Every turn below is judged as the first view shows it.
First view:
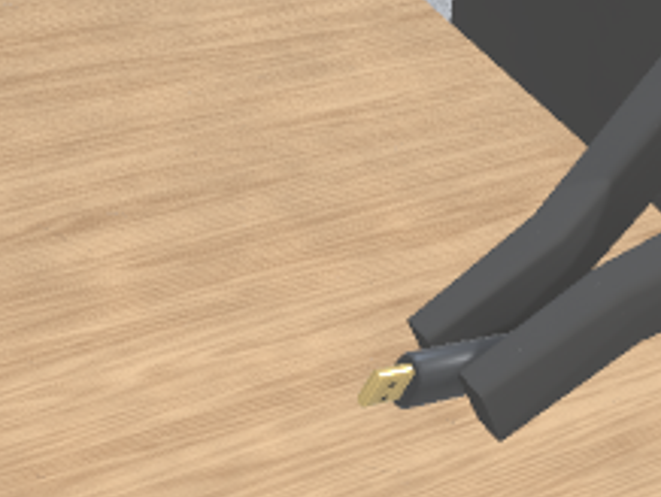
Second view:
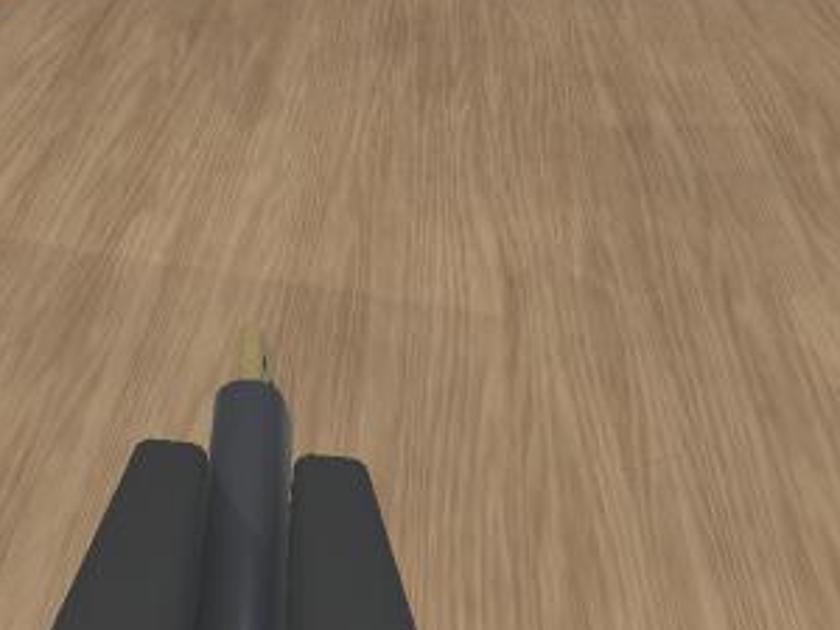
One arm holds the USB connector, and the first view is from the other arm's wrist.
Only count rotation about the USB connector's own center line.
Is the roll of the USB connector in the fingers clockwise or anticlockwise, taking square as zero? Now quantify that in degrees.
15° clockwise
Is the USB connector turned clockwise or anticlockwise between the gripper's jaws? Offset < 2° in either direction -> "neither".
Clockwise
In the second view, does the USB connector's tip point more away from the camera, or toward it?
Away
